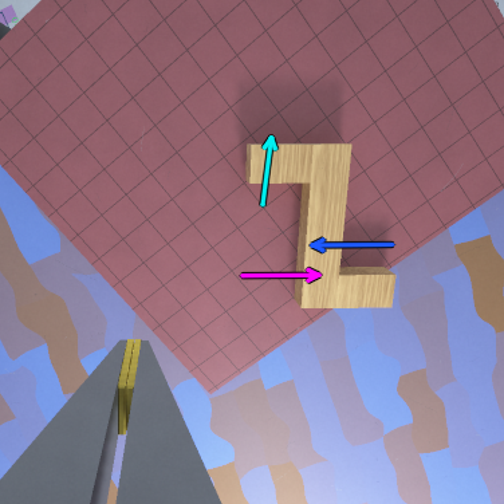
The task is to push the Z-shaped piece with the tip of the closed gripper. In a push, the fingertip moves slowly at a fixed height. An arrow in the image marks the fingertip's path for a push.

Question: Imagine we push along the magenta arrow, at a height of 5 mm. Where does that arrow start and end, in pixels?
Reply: From (242, 275) to (318, 275)

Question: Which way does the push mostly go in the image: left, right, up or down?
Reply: right

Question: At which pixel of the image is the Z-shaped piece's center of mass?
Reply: (320, 227)

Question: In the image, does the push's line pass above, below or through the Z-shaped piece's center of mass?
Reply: Below it

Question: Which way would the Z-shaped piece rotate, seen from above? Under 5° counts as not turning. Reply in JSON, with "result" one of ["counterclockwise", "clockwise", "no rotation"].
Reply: {"result": "counterclockwise"}
